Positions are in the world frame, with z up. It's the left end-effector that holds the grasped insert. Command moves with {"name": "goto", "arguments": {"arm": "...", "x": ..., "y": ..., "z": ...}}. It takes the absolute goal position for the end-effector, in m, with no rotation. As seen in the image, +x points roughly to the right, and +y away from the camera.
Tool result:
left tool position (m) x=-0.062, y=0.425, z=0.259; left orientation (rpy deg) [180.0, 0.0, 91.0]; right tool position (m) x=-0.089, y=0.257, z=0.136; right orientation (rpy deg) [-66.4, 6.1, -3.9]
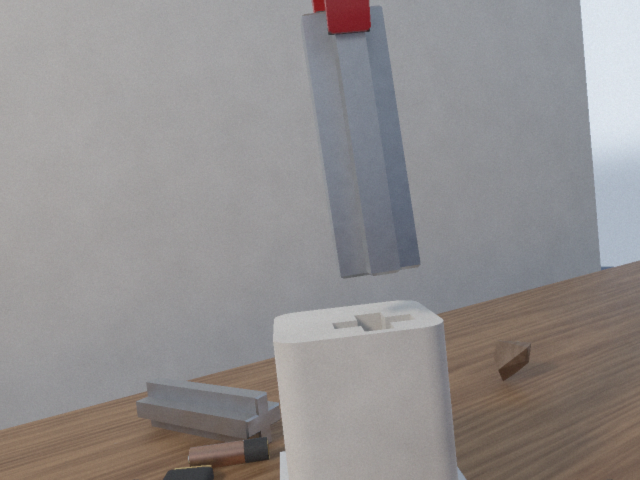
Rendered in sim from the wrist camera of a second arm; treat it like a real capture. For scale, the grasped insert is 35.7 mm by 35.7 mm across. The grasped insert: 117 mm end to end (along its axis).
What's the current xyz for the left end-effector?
x=-0.062, y=0.425, z=0.259
